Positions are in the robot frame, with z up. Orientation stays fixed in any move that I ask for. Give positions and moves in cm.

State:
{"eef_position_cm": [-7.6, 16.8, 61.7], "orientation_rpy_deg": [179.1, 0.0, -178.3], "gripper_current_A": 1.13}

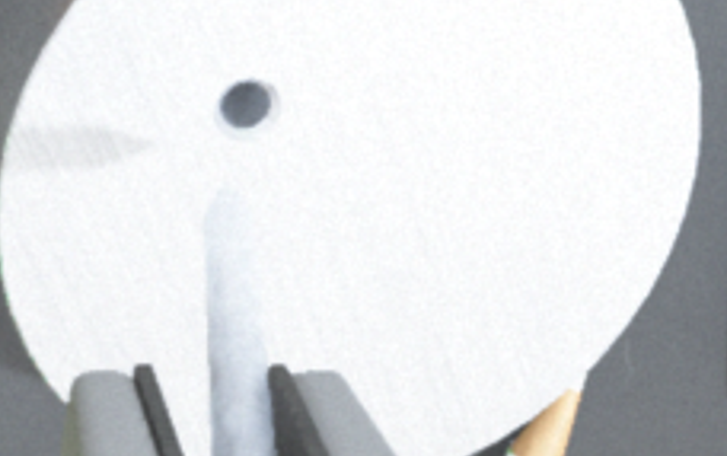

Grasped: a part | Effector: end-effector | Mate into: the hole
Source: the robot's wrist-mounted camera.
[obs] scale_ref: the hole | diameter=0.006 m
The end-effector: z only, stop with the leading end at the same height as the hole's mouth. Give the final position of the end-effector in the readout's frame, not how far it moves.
[-7.6, 16.8, 60.7]
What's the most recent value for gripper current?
1.13 A
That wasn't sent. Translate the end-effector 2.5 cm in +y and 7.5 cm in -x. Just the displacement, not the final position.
[-7.5, 2.5, 0.0]
